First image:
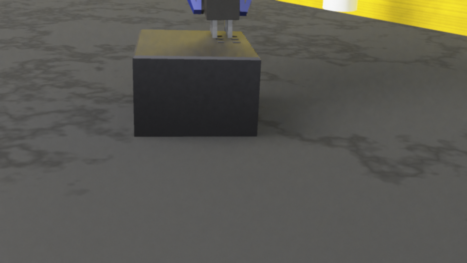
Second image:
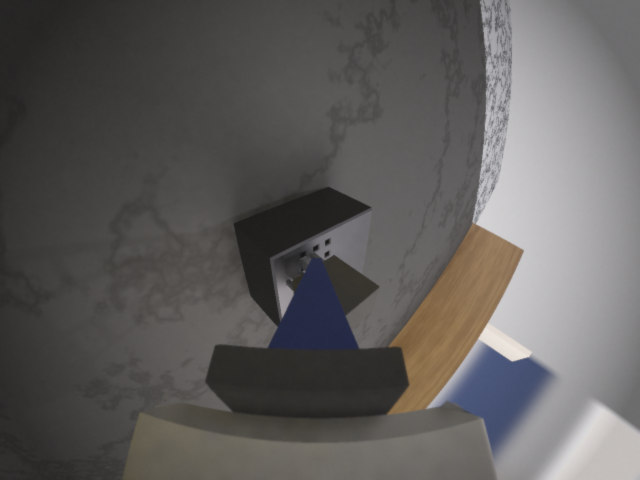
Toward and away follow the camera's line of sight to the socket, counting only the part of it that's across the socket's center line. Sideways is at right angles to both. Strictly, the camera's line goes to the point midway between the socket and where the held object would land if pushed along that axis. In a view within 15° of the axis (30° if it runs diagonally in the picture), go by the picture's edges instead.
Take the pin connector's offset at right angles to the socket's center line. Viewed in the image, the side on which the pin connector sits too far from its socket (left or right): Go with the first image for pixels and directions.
Left

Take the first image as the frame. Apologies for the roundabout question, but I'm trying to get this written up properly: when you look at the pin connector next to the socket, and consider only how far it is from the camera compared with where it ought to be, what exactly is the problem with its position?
It's too far from the camera

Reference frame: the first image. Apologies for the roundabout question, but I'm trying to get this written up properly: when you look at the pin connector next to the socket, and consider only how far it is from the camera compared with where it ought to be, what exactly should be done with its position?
Move it closer to the camera

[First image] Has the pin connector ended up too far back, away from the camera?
Yes
